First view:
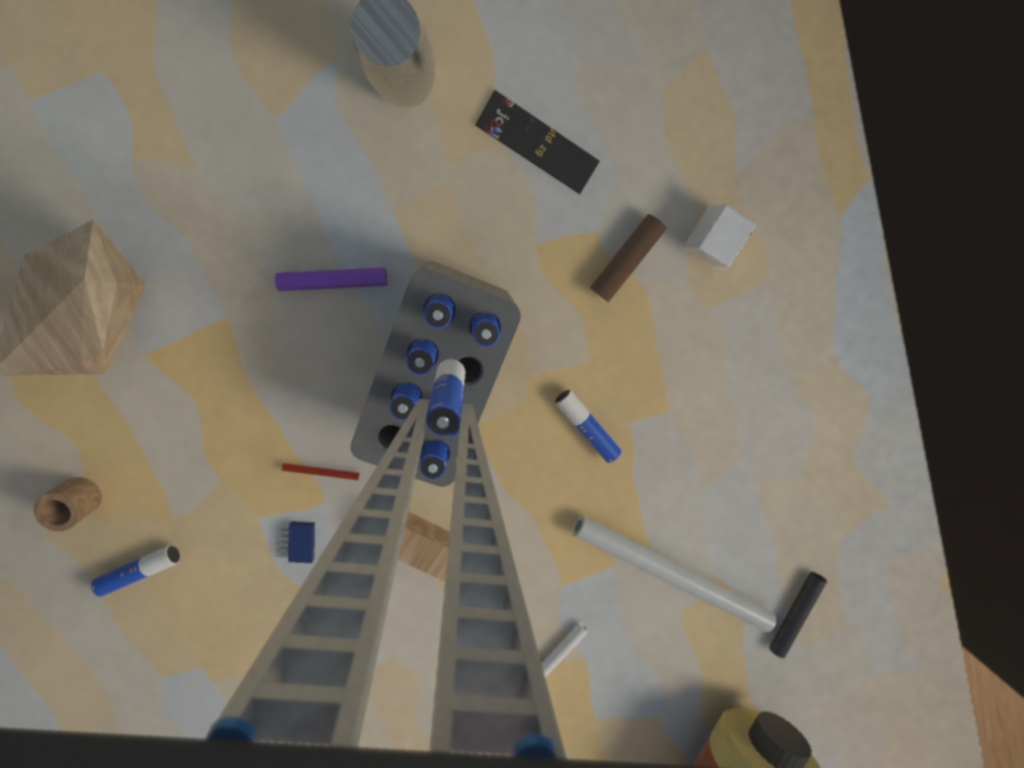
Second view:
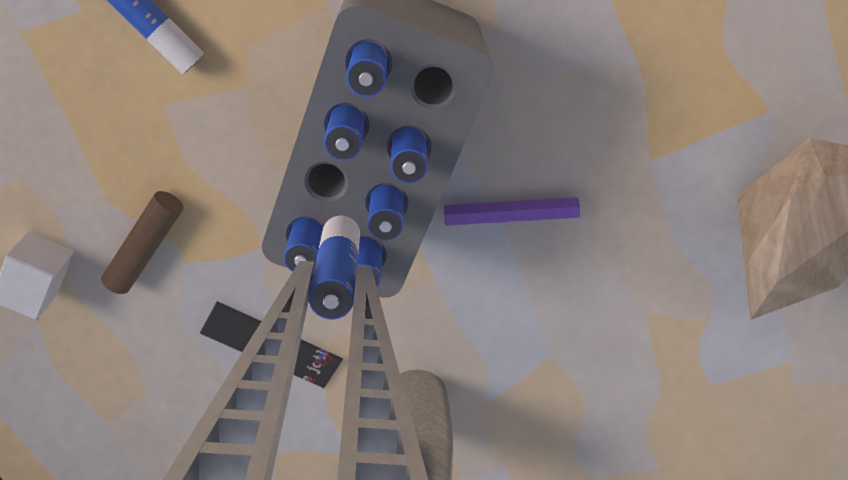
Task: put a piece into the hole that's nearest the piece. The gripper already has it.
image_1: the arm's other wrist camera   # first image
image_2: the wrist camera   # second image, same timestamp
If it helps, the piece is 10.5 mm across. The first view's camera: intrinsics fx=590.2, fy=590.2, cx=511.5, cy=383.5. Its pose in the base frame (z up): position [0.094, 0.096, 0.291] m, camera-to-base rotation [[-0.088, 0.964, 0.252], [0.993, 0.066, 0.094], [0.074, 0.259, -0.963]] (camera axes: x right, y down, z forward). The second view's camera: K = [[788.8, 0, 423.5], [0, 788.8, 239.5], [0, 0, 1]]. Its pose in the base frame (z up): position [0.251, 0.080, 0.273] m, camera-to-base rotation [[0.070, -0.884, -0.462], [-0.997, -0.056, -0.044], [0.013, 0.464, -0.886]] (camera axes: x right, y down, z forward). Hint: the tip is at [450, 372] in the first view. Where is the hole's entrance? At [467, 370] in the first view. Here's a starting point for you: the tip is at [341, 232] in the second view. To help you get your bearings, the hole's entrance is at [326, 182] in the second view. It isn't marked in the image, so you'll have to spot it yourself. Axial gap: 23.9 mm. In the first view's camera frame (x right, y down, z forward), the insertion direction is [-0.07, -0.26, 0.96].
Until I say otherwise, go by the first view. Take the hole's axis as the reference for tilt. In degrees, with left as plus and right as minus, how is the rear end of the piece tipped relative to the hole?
+1.8°
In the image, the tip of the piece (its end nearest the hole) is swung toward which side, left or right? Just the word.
right
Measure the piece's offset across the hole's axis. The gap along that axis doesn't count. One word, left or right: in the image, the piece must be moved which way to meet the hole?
right
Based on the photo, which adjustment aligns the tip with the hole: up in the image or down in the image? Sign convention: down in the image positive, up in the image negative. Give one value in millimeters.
5.3
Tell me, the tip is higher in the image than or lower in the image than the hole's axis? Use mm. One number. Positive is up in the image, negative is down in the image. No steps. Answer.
5.3
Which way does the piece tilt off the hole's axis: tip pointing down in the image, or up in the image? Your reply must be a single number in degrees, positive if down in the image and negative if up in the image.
-6.3
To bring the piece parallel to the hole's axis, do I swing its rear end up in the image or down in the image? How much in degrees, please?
6.3° up
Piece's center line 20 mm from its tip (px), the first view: [447, 392]
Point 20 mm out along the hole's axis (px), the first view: [467, 382]
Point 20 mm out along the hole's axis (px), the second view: [319, 210]
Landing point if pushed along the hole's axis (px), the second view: [347, 197]
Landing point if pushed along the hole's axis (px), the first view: [452, 358]
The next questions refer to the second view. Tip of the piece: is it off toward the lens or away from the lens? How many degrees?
Away from the lens, 6.5°
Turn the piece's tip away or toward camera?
toward
